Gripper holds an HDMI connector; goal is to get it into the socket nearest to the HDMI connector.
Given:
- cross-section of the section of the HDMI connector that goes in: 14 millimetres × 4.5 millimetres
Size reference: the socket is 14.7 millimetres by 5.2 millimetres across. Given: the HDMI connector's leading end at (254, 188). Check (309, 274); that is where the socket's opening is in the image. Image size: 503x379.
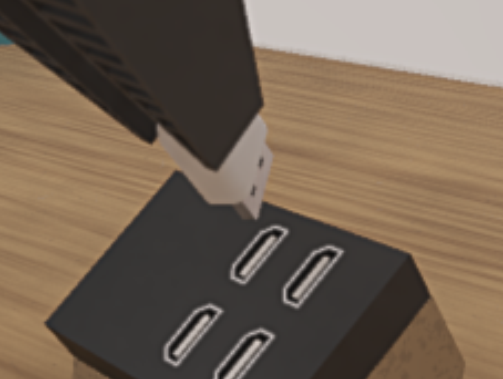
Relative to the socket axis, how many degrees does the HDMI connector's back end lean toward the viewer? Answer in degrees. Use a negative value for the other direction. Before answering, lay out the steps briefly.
If it were straight, the HDMI connector would be seen about 50° from end-on
It's seen about 40° from end-on
Its back end leans 50 - 40 = 10° toward the viewer, so its leading end points away from the viewer
Final answer: 10
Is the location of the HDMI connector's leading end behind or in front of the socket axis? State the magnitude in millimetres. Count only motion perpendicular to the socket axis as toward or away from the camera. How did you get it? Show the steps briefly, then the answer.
Leading end at (254, 188), socket at (309, 274)
Gap along the axis ≈ 29.4 mm
Pushed straight in, it lands at (310, 280)
Its miss has a component of 5.4 px toward the viewer
Scale that way ≈ 3.43 px/mm
Offset = 5.4 / 3.43 = 1.6 mm
Final answer: 1.6 mm in front
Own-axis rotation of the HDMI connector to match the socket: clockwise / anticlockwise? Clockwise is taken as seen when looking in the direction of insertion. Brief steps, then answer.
Across its leading end, its midline runs from (244, 188) to (265, 188)
Matched to the socket, that would run from (246, 184) to (263, 192)
So it's rolled about 23° anticlockwise
Final answer: Clockwise
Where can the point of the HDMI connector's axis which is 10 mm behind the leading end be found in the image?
(234, 160)
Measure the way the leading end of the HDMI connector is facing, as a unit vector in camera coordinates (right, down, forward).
[0.50, 0.41, 0.77]
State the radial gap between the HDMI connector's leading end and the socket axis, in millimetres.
1.6
